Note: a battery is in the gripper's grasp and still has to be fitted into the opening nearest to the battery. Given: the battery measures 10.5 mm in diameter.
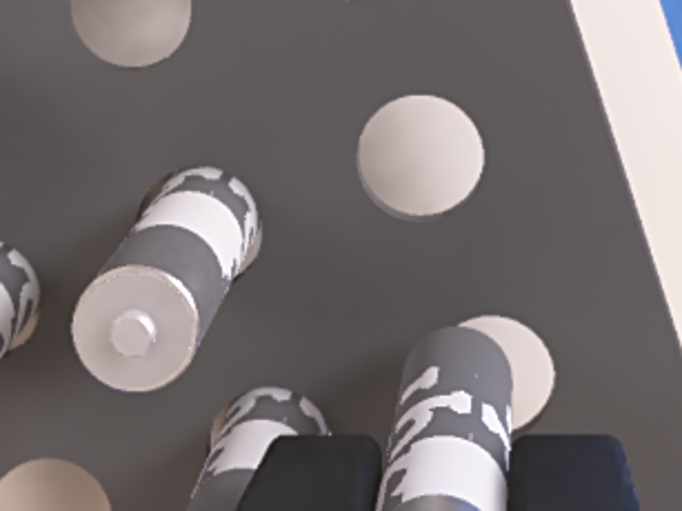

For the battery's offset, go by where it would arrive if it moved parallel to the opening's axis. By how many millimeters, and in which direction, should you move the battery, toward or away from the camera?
1.6 mm away from the camera
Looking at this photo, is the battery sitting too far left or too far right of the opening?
It's sitting too far left.
